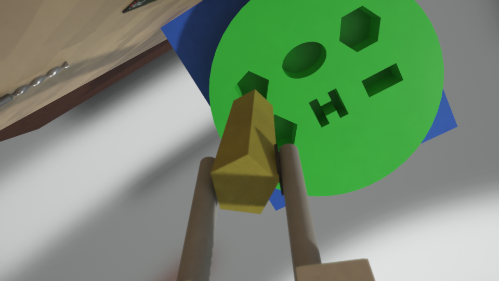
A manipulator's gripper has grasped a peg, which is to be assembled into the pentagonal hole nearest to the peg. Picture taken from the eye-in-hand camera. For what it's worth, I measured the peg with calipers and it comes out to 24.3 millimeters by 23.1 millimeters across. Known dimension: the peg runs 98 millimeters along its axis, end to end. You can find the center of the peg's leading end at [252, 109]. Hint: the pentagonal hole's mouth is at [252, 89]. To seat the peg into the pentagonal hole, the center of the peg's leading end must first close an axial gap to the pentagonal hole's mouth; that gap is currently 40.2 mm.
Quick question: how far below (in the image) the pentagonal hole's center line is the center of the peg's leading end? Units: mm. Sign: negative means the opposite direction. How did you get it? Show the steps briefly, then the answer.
Tip at [252, 109], pentagonal hole at [252, 89]
Gap along the axis ≈ 40.2 mm
Pushed straight in, it lands at [254, 93]
Its miss has a component of 4.3 px down in the image
Scale that way ≈ 1.36 px/mm
Offset = 4.3 / 1.36 = 3.2 mm
=> 3.2

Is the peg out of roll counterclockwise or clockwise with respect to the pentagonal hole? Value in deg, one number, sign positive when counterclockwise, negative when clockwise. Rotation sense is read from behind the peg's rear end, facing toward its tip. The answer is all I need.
-19

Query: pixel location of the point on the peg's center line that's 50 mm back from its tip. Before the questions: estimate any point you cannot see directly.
[249, 138]

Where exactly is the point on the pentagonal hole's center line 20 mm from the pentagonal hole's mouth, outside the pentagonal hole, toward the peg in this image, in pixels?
[251, 96]

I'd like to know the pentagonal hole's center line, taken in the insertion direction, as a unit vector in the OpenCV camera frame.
[0.04, -0.37, 0.93]

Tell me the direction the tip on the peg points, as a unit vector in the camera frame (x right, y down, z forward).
[0.04, -0.37, 0.93]

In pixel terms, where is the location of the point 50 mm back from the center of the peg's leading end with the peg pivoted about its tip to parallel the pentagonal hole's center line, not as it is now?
[249, 138]
